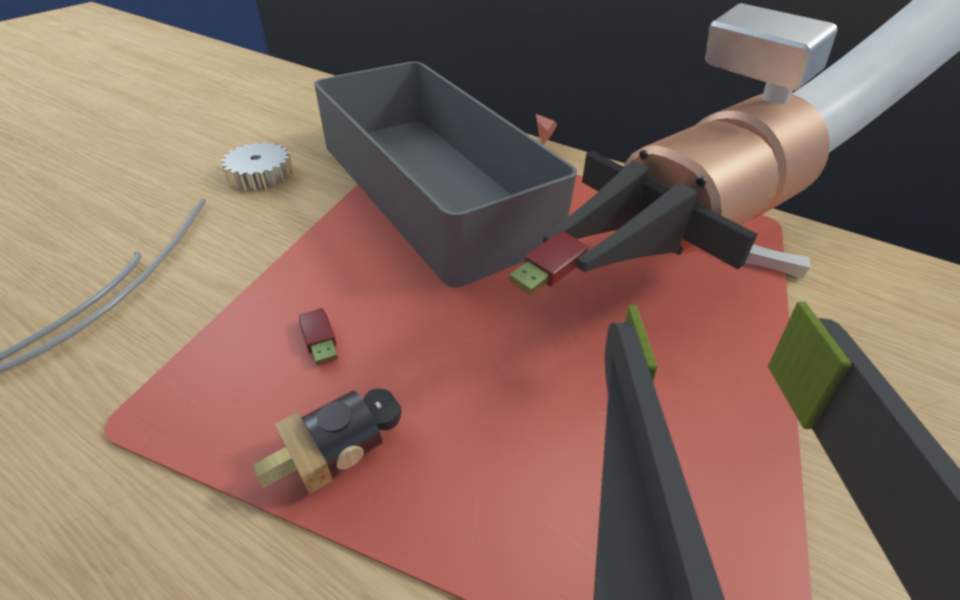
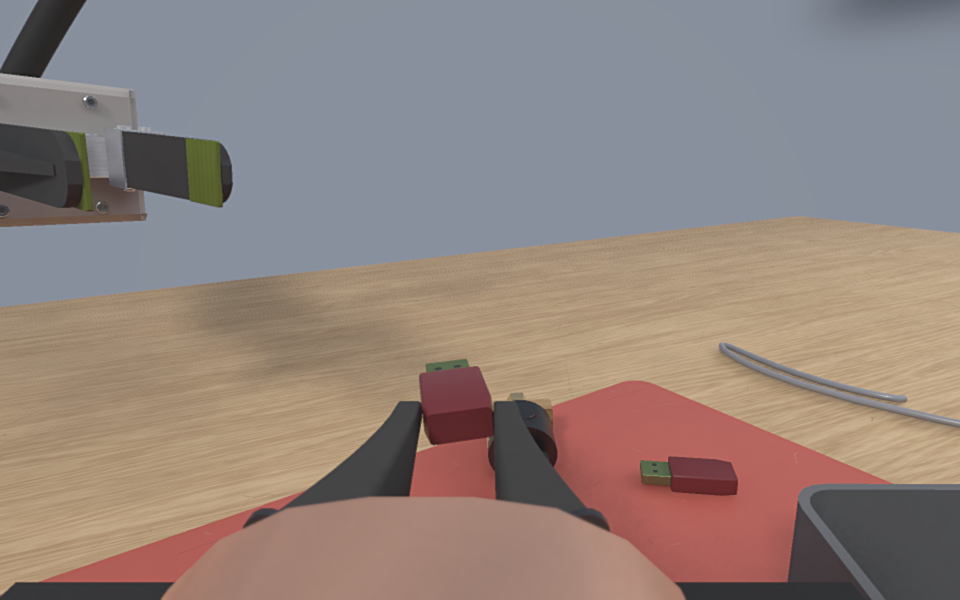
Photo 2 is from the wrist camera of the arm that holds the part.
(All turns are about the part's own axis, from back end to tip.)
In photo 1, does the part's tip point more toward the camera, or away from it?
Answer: Toward
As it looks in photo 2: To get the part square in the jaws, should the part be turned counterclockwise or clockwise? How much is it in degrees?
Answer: 5 degrees clockwise
